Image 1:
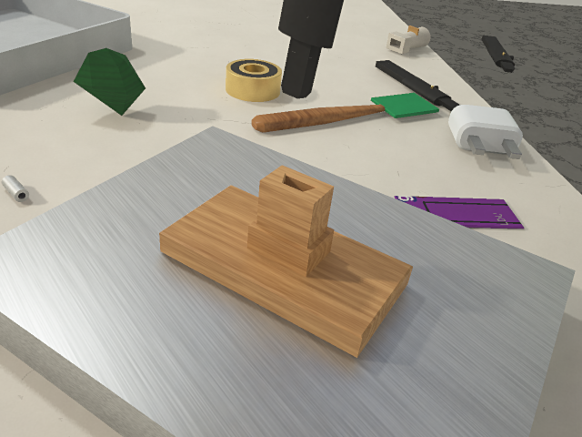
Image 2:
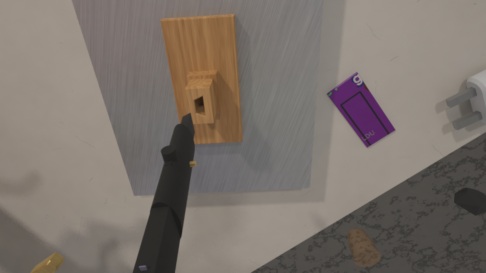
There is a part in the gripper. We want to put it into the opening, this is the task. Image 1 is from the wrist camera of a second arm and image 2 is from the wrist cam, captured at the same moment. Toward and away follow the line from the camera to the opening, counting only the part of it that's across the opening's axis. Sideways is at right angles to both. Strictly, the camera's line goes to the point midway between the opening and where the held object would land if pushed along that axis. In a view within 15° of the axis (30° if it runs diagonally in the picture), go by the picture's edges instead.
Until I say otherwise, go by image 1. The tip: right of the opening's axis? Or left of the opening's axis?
Left
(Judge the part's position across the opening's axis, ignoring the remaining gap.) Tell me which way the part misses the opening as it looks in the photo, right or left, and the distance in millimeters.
Left, 4.6 millimeters
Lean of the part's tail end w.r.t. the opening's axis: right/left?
Right
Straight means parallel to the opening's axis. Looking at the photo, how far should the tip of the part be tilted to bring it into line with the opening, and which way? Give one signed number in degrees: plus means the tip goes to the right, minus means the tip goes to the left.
6°
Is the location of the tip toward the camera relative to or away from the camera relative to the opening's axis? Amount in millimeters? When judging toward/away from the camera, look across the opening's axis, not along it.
Away, 2.8 mm
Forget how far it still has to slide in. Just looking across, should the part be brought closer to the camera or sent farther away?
closer
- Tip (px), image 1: [292, 94]
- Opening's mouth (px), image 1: [297, 183]
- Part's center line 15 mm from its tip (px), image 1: [303, 45]
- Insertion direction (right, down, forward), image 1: [-0.10, 0.81, 0.58]
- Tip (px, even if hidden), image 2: [188, 120]
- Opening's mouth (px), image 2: [199, 106]
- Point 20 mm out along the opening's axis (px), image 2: [193, 122]
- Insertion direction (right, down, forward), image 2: [0.00, -0.48, 0.88]
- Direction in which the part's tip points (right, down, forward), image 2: [-0.06, -0.55, 0.83]
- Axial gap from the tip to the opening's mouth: 29.4 mm
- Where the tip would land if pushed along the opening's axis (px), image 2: [198, 97]
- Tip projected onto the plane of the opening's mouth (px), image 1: [283, 177]
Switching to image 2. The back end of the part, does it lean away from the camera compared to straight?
Yes
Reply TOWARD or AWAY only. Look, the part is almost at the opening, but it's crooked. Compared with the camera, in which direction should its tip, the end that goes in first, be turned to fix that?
AWAY
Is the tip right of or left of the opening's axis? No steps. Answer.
Left
